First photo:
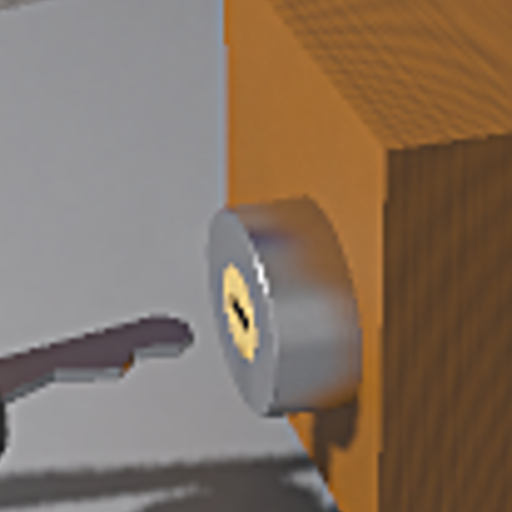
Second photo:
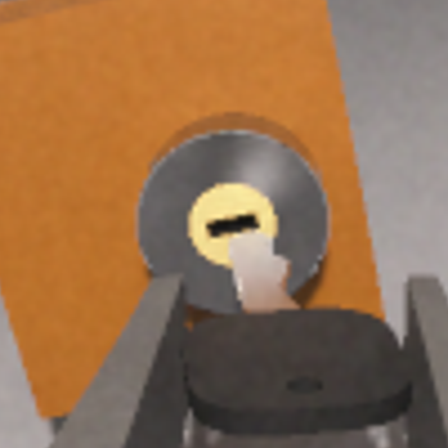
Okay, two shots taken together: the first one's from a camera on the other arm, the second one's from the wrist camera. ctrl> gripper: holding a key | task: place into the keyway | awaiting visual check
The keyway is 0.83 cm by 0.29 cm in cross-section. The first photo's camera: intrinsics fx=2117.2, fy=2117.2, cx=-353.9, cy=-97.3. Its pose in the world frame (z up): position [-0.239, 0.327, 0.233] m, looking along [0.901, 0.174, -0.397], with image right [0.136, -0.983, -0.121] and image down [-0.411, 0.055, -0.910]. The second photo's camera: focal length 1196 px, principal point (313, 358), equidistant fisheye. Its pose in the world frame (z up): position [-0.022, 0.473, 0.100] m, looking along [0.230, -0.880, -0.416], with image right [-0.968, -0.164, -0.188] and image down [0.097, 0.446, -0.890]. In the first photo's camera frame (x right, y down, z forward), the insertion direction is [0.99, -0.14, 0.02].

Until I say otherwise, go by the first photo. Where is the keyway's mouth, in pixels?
(239, 312)
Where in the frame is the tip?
(189, 332)
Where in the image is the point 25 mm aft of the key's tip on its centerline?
(28, 376)
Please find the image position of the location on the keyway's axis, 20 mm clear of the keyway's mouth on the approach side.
(107, 331)
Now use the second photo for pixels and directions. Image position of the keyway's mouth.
(232, 225)
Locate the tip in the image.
(251, 238)
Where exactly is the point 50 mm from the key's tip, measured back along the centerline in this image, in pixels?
(303, 392)
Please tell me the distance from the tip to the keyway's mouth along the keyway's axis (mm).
9 mm
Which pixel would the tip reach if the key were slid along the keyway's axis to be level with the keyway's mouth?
(251, 221)
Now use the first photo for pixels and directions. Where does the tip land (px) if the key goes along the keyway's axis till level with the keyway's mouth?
(246, 324)
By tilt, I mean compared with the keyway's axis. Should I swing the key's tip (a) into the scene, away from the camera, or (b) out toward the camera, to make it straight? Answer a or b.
b
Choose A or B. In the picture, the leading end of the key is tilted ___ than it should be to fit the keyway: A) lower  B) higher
B
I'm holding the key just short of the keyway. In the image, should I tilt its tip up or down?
Down
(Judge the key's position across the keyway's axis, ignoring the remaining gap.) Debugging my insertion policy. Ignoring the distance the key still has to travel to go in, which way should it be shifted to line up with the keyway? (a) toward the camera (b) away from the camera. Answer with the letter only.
b
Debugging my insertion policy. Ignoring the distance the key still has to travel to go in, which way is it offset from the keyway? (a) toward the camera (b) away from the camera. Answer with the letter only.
a
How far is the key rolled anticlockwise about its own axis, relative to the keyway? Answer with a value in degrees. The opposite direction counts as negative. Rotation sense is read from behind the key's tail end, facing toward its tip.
-10.9
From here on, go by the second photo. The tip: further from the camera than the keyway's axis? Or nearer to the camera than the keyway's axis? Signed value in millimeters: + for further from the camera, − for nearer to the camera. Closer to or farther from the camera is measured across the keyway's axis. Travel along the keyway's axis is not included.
-1
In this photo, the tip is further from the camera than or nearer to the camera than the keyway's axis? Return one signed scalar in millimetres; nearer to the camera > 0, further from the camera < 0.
1
